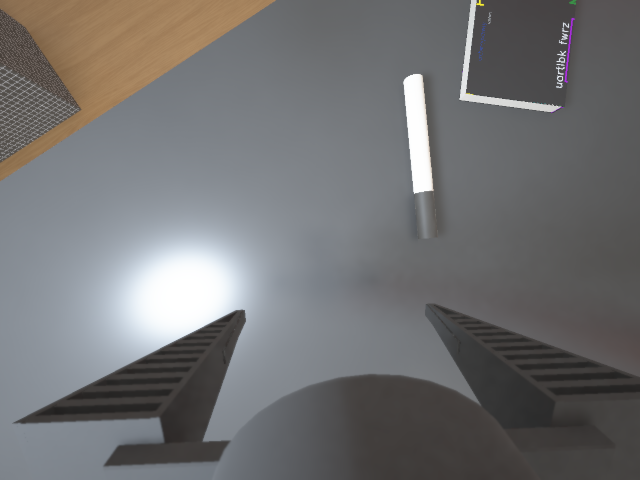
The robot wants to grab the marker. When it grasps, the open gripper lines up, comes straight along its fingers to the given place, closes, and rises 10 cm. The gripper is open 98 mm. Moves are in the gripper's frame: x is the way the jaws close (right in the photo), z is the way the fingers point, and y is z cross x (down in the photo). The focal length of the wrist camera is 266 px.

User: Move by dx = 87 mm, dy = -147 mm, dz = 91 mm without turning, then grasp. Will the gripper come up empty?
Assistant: Yes

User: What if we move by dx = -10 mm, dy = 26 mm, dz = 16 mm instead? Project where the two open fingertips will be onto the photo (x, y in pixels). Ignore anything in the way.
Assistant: [239, 340] and [395, 334]

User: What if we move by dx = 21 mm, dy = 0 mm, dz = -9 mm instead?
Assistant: [281, 323] and [472, 317]
